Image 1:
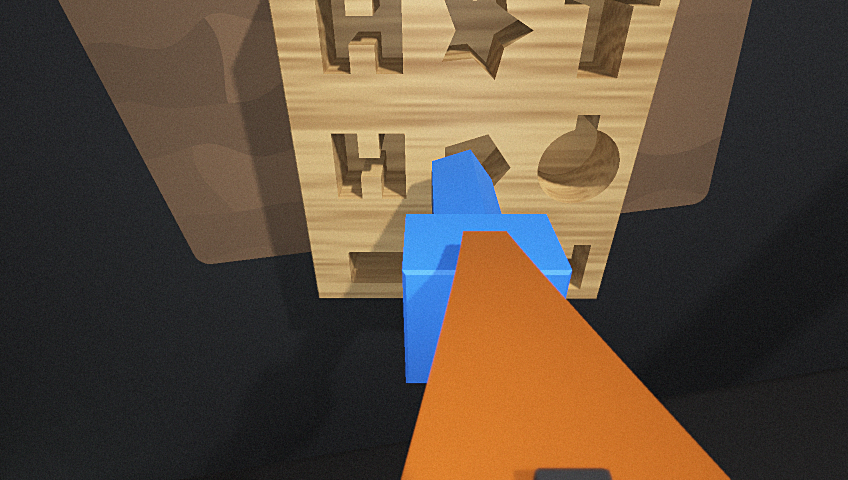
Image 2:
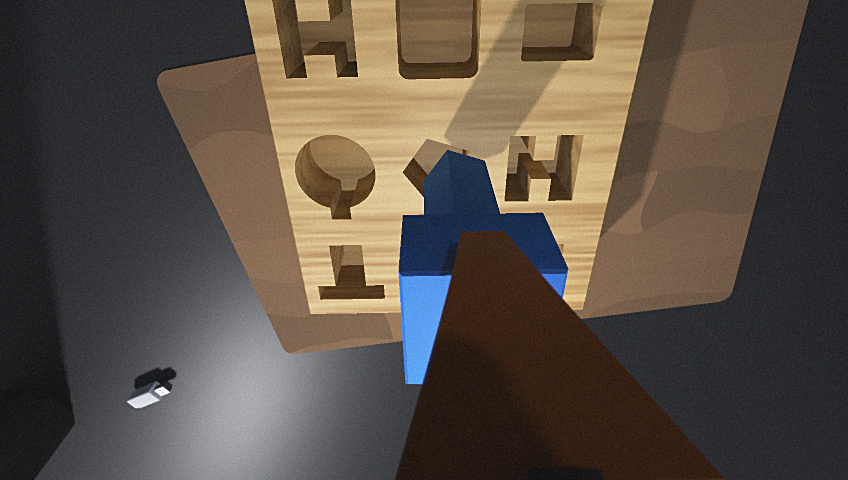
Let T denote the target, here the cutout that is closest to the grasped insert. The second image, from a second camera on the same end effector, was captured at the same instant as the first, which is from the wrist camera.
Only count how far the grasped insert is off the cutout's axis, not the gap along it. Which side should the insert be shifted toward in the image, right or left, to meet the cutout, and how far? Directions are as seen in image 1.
Right, 9.1 mm
